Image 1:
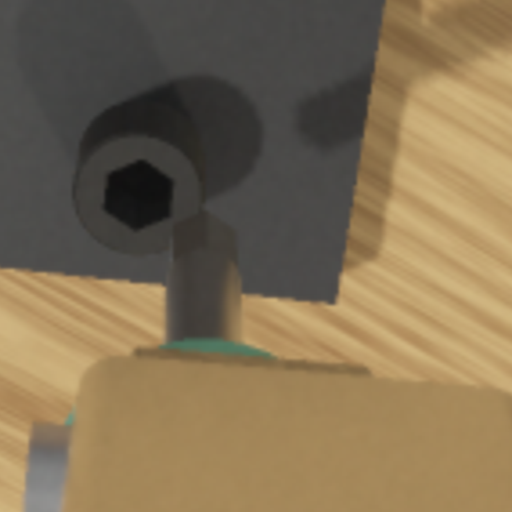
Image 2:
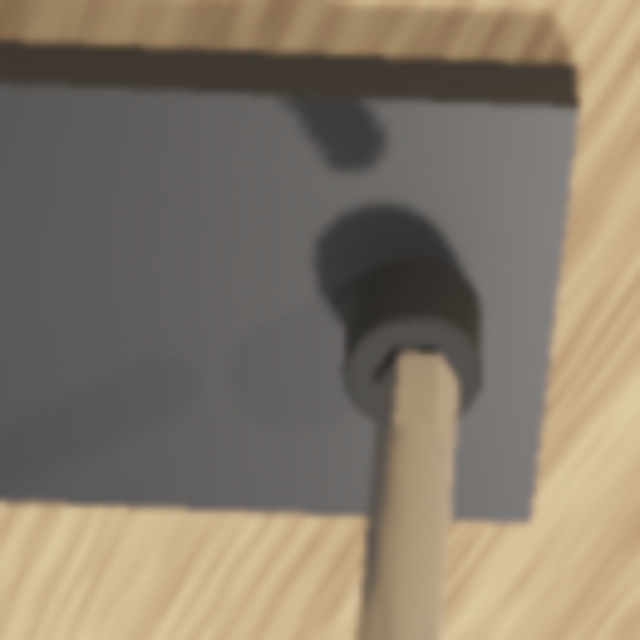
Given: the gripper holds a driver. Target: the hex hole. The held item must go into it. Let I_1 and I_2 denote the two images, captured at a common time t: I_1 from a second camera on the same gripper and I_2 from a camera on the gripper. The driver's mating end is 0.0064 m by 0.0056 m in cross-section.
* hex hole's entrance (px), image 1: (138, 195)
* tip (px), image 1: (203, 242)
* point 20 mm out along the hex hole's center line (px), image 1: (131, 285)
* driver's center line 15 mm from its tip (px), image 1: (203, 307)
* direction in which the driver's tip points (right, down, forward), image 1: [-0.01, -0.42, 0.91]
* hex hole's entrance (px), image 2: (413, 377)
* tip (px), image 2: (419, 378)
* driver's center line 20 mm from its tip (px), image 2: (406, 537)
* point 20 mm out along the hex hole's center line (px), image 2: (409, 527)
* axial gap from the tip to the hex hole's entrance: 8.4 mm
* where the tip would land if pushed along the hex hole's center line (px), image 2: (420, 318)
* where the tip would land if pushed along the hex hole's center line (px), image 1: (203, 206)
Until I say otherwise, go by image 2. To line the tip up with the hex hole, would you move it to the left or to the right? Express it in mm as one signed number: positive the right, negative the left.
-0.6
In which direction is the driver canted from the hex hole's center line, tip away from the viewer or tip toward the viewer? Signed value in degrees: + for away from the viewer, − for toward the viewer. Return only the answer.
0
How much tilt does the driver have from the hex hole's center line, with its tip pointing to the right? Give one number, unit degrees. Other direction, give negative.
2
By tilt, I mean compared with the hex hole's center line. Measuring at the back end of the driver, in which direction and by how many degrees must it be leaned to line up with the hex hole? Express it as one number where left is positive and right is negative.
-2°
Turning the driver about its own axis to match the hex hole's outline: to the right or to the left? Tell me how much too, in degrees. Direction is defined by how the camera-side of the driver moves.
1 degree right
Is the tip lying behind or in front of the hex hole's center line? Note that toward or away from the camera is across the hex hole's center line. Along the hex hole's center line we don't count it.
in front
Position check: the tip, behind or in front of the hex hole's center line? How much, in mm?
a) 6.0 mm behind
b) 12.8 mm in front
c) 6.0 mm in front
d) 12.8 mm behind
c
